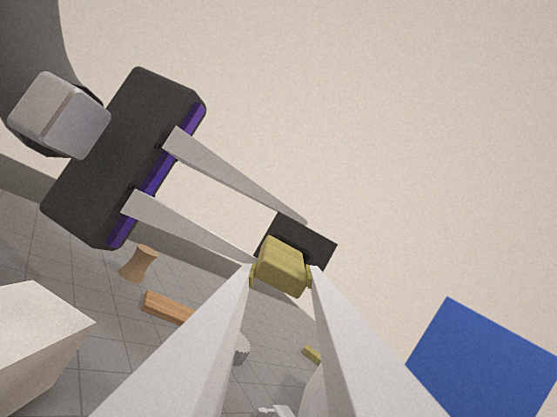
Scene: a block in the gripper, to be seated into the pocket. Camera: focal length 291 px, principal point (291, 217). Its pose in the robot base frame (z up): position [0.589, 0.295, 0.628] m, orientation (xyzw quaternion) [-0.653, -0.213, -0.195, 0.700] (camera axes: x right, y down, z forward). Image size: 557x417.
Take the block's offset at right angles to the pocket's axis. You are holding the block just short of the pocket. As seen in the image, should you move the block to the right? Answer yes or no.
Yes

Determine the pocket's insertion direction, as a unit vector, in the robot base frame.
[0.00, 1.00, -0.05]

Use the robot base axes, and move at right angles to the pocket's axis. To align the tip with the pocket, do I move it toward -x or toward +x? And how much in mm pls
4 mm +x

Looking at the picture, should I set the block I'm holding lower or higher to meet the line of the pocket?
lower

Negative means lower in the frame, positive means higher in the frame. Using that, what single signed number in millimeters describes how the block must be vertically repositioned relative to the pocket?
-2 mm

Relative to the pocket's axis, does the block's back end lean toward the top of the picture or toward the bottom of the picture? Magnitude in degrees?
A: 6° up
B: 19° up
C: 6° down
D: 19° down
D

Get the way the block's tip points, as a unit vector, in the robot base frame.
[-0.17, 0.96, 0.22]

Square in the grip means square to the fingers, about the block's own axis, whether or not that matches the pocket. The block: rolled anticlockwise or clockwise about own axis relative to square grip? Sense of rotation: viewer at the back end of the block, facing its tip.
clockwise

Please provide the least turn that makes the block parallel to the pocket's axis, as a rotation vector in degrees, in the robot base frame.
[-16, -1, -10]

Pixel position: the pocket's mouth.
(288, 254)

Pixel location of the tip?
(281, 250)

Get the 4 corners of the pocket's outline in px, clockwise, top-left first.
(274, 235), (311, 256), (302, 272), (265, 251)

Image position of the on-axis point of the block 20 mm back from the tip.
(281, 262)

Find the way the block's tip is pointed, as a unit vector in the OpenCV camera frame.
[-0.02, -0.21, 0.98]

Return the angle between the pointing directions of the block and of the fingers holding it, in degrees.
0

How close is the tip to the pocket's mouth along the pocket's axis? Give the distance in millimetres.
Hard to tell from nearly end-on: about 0 to 10 mm. A look from the side would help.

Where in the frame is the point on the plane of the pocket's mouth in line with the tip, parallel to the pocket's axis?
(281, 250)
